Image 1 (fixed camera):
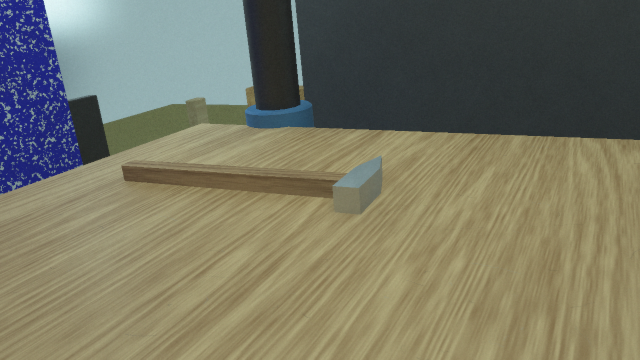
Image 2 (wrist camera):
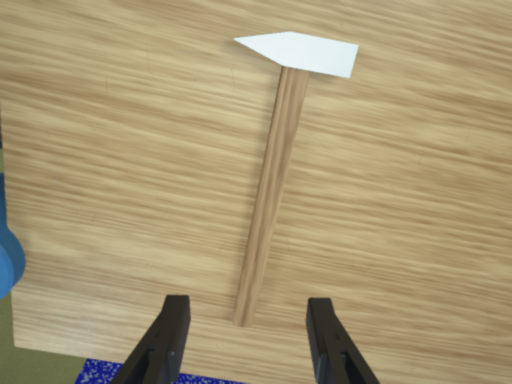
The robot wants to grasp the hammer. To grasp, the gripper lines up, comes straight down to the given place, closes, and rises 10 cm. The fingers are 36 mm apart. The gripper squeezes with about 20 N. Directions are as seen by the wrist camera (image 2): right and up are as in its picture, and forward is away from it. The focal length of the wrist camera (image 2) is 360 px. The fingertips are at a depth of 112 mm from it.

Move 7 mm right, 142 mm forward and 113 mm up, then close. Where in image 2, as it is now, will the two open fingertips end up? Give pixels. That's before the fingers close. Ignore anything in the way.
(237, 82) and (288, 83)

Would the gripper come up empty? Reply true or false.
true
